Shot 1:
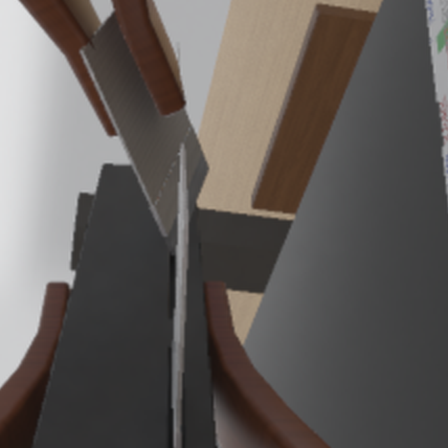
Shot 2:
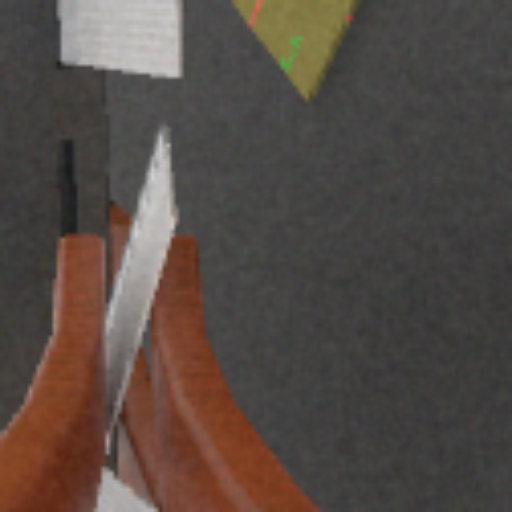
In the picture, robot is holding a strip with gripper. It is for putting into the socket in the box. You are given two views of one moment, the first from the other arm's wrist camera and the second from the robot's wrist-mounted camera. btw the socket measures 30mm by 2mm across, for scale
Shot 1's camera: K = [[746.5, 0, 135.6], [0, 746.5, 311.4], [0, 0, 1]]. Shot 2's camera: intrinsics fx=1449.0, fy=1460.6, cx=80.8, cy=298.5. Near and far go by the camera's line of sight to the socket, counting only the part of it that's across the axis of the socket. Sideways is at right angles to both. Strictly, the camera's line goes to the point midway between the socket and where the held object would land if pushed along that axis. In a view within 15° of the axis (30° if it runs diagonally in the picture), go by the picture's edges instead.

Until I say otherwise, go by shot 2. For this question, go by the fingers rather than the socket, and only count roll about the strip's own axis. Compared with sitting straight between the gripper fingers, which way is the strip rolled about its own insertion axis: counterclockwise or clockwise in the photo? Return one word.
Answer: clockwise
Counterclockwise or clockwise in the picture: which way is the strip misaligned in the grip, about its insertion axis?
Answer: clockwise
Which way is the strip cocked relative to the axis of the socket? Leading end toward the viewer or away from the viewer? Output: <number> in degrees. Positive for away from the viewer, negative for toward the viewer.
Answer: 17
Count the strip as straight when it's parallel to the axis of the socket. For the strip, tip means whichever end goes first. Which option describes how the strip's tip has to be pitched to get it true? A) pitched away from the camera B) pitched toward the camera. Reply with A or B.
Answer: B
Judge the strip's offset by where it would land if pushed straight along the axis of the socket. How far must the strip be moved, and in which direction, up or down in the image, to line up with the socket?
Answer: 5 mm down
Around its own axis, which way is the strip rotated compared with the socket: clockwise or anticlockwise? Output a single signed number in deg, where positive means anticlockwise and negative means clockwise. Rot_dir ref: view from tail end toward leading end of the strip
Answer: -16
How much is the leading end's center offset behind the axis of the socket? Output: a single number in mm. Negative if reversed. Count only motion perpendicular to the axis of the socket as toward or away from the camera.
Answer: 0
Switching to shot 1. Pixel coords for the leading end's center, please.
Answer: (192, 208)
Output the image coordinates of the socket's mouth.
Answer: (174, 278)
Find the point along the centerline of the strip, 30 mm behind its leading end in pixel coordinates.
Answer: (129, 59)
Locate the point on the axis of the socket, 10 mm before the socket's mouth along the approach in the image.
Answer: (176, 229)
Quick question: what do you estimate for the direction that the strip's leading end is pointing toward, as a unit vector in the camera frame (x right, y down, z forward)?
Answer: [0.39, 0.75, 0.54]
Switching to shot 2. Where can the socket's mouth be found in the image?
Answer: (72, 260)
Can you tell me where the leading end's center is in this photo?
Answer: (130, 240)
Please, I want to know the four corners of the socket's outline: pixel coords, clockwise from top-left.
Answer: (60, 142), (75, 141), (84, 374), (69, 376)
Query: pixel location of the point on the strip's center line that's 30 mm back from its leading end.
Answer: (131, 330)
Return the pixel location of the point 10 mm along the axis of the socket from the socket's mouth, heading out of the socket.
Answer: (101, 275)
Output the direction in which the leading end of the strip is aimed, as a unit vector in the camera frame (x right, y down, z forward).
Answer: [0.03, -0.34, 0.94]
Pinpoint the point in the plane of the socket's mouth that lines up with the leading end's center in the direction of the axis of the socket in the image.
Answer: (92, 224)
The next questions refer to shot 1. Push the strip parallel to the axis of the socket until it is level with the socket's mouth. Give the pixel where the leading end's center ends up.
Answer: (189, 268)
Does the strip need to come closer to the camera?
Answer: Yes.
